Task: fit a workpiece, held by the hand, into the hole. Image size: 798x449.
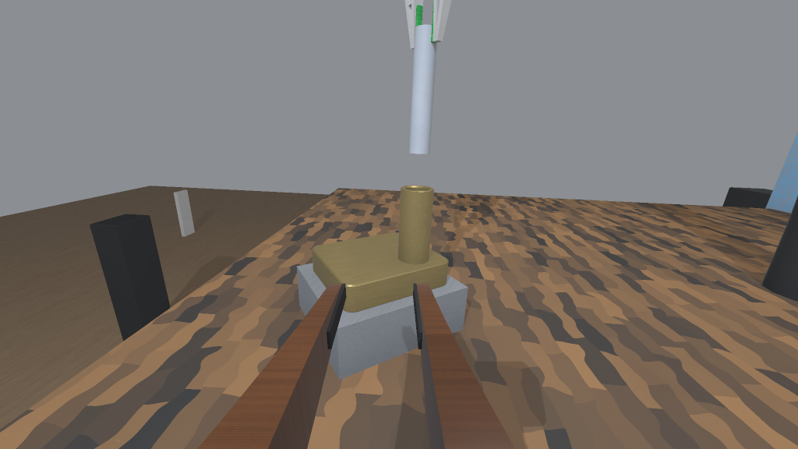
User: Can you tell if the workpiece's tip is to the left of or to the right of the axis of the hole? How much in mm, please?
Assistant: 0.0 mm
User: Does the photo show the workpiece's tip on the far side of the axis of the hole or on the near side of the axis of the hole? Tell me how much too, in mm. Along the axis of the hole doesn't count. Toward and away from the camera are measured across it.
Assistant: Can't tell exactly from this view: probably between 7.0 mm to the near side and 11.0 mm to the far side. I'd look again from closer, or from another side.
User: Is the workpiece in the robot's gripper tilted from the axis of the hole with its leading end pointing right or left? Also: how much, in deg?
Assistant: 0°
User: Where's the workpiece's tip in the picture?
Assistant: x=419, y=153
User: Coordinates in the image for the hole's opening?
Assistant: x=417, y=188
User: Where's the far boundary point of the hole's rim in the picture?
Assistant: x=417, y=186
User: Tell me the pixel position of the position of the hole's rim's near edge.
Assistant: x=417, y=190
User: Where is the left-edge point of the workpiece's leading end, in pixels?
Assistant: x=408, y=152
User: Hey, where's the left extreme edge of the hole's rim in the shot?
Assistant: x=405, y=187
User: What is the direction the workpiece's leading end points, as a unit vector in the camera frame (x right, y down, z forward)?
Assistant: [-0.04, 0.95, 0.30]
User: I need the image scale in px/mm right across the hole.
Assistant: 1.3
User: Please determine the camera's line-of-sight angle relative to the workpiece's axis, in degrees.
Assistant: 86°
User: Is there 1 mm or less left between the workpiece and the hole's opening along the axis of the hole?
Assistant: No
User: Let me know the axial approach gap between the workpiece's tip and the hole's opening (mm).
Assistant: 27.0 mm
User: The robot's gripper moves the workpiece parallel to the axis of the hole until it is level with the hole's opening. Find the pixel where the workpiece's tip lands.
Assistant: x=417, y=188
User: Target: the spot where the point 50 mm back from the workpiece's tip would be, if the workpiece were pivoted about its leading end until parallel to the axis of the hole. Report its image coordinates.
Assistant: x=423, y=81
